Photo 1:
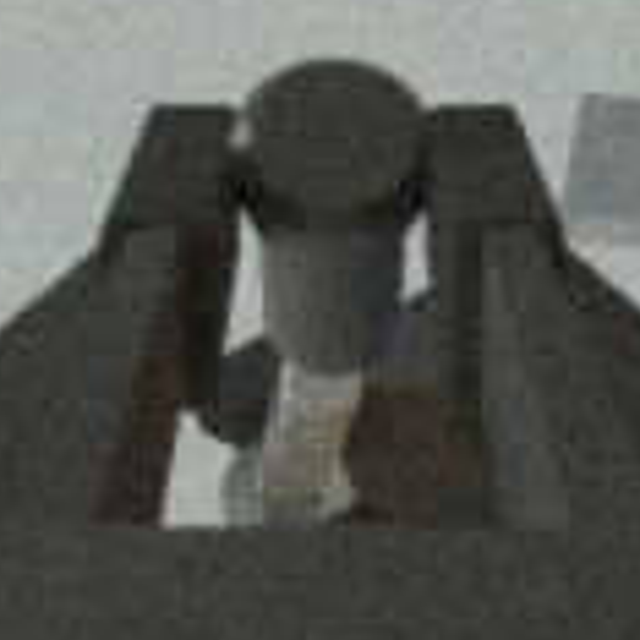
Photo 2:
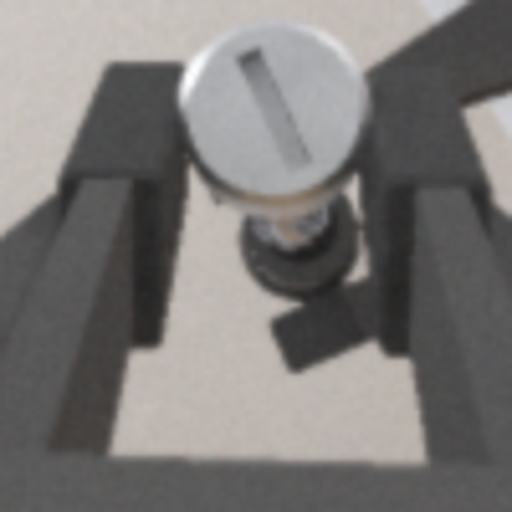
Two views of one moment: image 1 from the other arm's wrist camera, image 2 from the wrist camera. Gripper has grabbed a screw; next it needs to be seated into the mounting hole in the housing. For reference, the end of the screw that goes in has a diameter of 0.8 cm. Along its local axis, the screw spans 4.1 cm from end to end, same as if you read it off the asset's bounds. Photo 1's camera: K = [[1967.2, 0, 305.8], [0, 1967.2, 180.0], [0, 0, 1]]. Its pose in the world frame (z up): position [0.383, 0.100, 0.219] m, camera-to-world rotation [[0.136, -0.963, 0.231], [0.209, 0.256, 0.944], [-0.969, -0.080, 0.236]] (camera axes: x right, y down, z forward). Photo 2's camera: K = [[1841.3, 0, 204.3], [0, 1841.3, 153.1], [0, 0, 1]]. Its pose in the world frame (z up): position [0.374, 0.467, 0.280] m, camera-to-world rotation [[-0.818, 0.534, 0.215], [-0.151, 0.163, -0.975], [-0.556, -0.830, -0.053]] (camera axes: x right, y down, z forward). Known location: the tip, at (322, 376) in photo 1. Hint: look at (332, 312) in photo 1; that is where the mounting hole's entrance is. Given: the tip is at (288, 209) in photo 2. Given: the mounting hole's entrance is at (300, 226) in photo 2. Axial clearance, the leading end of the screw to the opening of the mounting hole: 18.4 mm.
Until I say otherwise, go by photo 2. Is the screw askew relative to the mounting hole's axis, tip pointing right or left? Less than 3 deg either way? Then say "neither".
neither
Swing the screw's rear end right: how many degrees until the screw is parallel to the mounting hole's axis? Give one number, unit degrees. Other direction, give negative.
1
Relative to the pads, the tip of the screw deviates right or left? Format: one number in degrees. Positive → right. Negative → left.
2
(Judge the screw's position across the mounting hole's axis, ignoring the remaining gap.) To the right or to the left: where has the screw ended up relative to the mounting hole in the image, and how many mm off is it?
To the left, 1.3 mm
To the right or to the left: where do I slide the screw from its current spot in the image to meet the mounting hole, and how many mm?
To the right, 1.3 mm
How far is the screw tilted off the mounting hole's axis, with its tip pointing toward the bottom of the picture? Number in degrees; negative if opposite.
7
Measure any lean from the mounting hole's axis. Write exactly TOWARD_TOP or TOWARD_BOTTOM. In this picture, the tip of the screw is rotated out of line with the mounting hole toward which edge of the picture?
TOWARD_BOTTOM
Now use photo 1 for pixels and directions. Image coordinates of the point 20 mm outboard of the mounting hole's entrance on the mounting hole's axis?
(332, 391)
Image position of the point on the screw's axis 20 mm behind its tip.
(300, 448)
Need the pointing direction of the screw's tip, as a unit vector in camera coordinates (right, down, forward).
[0.11, -0.47, -0.88]
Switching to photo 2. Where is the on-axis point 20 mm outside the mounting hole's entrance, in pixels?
(301, 213)
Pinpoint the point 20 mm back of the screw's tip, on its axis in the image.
(282, 167)
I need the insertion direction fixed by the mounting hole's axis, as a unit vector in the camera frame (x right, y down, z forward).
[0.05, 0.10, 0.99]
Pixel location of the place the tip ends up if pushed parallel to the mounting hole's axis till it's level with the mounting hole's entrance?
(289, 221)
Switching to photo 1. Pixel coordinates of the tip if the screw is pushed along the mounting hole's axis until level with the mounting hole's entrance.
(321, 302)
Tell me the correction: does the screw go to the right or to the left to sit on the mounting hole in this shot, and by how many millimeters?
To the right, 1.0 millimeters
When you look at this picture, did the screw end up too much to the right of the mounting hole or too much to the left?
left
